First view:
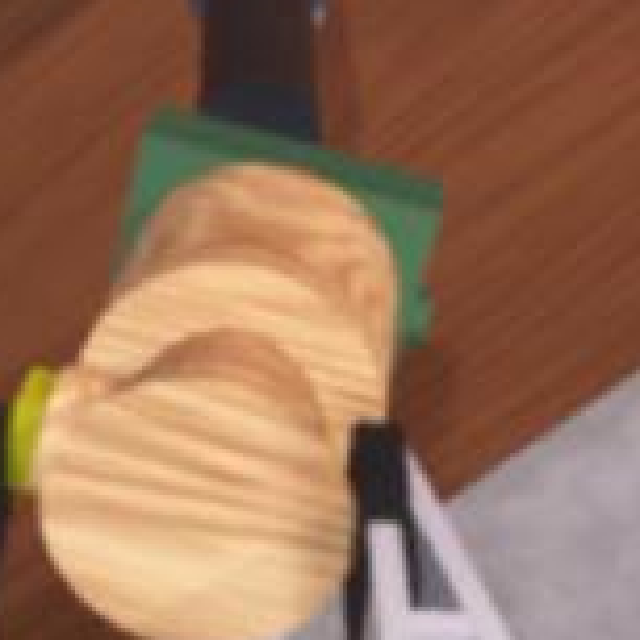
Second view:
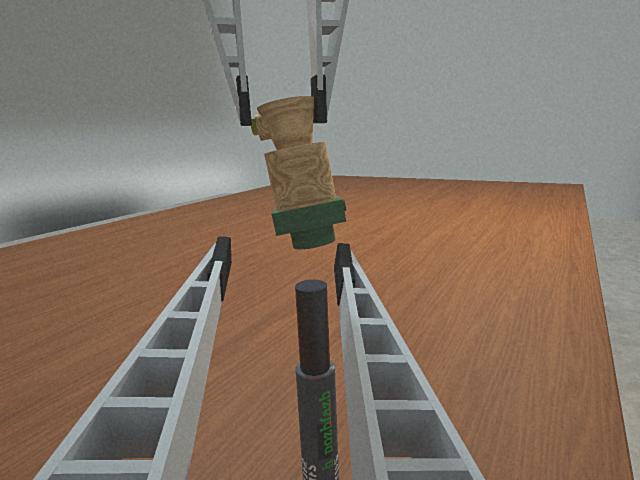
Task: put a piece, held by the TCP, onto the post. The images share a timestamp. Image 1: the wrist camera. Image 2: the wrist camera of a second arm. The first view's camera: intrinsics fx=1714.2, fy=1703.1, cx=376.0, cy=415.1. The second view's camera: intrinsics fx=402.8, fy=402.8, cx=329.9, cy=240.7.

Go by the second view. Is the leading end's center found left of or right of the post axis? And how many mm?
Right, 3.1 mm
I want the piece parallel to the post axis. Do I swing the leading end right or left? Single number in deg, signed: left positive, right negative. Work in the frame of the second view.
9
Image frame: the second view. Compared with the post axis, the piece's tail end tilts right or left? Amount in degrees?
Left, 9°
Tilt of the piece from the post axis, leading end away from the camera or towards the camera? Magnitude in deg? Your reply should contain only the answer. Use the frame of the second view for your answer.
Towards, 6°
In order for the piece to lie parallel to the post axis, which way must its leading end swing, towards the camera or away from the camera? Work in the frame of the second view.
Away
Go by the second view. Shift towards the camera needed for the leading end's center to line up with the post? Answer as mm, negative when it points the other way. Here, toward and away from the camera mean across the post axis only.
0.5
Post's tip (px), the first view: x=258, y=137
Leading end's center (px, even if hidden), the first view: x=282, y=224
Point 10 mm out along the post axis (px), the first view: x=258, y=171
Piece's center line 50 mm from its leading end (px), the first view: x=232, y=399
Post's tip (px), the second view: x=311, y=285
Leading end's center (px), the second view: x=314, y=243
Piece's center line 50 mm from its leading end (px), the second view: x=295, y=151
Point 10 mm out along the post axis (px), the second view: x=310, y=268
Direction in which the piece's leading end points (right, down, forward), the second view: [0.19, 0.97, 0.18]
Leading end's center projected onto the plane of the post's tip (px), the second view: x=316, y=284
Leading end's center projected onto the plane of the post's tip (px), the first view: x=280, y=139
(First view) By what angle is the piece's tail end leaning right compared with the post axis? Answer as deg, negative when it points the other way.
-7
